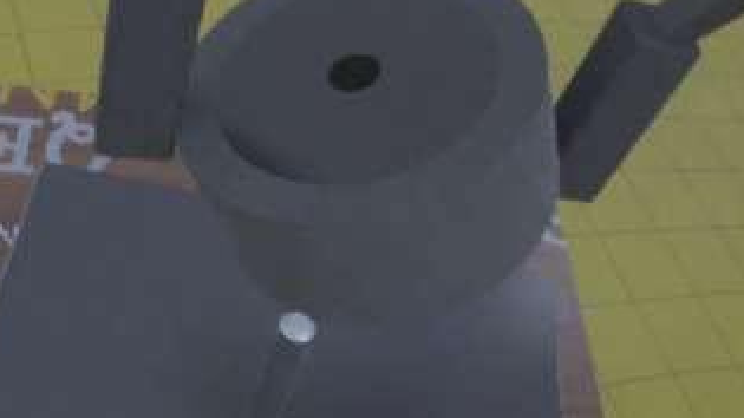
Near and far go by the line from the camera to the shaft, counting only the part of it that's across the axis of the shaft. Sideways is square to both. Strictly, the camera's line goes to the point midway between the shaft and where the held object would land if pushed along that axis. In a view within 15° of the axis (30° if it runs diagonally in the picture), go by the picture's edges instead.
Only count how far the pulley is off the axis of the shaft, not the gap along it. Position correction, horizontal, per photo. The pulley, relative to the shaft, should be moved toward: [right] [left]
Left
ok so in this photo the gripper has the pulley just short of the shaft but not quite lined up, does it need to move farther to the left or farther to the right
farther to the left
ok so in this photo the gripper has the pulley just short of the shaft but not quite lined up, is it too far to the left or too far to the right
too far to the right
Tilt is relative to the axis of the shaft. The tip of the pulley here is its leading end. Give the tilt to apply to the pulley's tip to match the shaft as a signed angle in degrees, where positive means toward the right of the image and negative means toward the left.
-24°
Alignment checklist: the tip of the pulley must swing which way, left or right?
left
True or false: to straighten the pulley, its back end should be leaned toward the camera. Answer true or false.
false
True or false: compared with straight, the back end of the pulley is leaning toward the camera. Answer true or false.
true
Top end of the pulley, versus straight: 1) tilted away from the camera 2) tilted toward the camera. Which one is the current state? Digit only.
2
